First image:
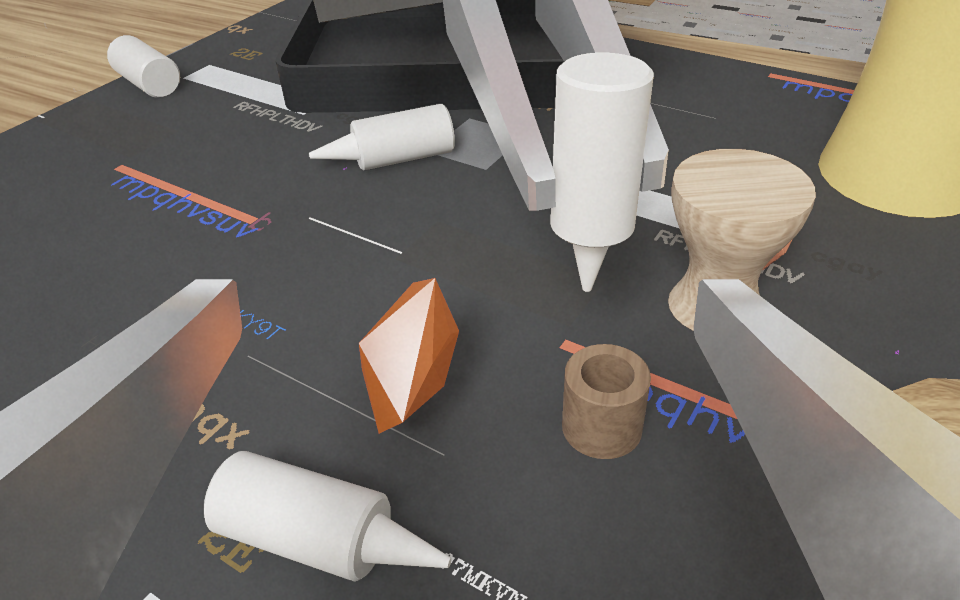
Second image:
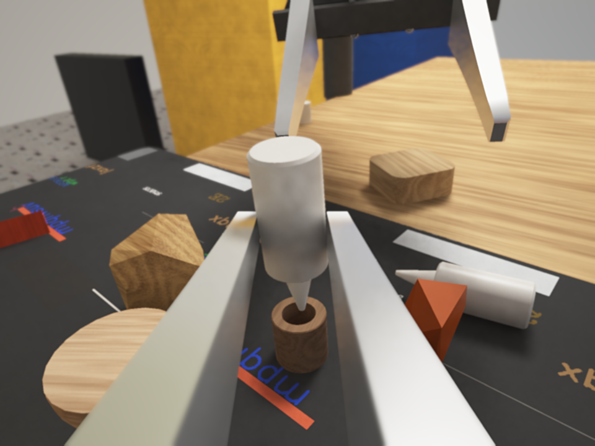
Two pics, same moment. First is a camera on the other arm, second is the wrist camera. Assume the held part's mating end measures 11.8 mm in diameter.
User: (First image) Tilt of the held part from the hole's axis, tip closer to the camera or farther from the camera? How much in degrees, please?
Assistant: Closer, 3°
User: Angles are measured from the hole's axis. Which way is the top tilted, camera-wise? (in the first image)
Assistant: Away from the camera.
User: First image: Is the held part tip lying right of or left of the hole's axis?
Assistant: Left
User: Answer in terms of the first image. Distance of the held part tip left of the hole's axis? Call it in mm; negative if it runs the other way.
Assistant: 7.4
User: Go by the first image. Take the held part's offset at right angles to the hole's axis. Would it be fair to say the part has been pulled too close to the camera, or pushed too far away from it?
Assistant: pushed
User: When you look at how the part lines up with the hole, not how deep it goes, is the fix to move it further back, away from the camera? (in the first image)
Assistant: No
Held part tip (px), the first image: [586, 288]
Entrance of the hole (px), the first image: [607, 373]
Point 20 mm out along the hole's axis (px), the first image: [613, 317]
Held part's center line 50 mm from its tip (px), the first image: [601, 114]
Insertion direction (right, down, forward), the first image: [0.04, 0.75, 0.66]
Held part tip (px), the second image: [301, 308]
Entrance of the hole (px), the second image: [298, 313]
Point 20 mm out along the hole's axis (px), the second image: [295, 273]
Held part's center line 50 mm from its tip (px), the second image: [287, 183]
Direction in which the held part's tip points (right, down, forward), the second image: [0.09, 0.85, 0.52]
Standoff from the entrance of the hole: 16.3 mm
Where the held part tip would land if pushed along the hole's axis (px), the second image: [304, 341]
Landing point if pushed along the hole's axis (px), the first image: [583, 332]
